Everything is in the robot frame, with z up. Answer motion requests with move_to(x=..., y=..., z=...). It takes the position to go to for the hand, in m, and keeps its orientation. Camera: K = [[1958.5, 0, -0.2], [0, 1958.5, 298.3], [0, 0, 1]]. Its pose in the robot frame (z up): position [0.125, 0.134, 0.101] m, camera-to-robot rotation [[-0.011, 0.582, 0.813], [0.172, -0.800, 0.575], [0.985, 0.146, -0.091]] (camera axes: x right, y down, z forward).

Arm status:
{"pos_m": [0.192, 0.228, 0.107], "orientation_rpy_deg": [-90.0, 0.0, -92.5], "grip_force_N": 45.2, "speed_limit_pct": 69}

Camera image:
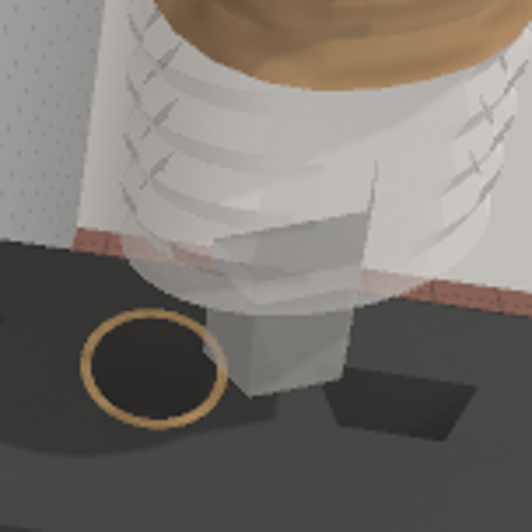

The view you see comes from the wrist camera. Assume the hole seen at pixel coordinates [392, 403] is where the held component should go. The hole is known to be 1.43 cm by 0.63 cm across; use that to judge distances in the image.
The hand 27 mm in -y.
move_to(x=0.192, y=0.201, z=0.107)
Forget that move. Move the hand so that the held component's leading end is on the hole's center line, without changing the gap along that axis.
move_to(x=0.192, y=0.232, z=0.117)
